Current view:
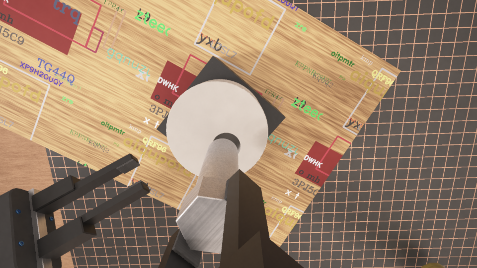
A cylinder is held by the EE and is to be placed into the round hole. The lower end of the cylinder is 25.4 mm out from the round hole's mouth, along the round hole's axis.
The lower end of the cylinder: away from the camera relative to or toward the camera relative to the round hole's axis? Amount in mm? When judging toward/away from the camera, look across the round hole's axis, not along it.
toward, 1.8 mm

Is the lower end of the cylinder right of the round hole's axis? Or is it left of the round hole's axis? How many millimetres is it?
left, 2.4 mm

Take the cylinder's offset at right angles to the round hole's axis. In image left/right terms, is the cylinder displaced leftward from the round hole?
Yes

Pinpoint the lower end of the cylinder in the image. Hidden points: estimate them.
[222, 152]

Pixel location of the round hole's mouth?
[226, 146]

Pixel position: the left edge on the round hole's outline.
[212, 144]

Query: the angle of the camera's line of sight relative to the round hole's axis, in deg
18°

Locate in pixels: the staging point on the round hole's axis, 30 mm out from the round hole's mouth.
[224, 156]

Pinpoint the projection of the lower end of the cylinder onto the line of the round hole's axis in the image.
[224, 154]

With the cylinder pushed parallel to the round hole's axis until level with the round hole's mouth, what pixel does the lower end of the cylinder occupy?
[224, 144]
